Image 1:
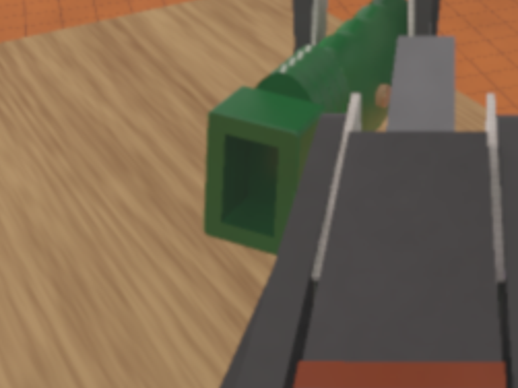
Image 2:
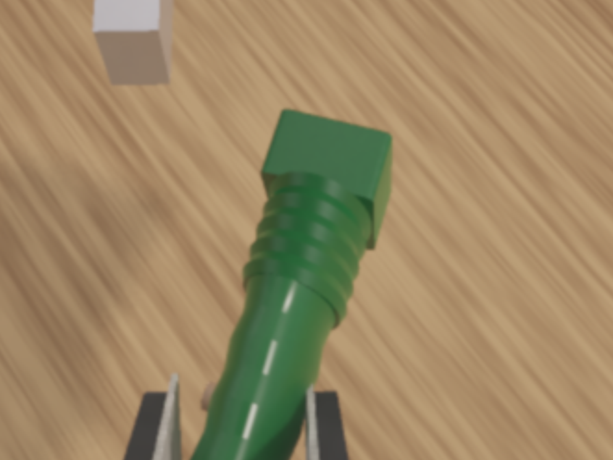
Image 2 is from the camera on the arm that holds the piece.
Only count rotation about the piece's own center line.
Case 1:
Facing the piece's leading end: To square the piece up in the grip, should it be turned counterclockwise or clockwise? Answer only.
counterclockwise
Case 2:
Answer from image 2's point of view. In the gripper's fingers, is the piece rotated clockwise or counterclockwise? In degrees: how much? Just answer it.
counterclockwise, 6°
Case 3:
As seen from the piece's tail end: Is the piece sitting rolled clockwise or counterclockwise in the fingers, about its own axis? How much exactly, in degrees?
counterclockwise, 6°
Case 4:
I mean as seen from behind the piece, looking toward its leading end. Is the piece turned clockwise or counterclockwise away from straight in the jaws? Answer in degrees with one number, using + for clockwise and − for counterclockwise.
-6
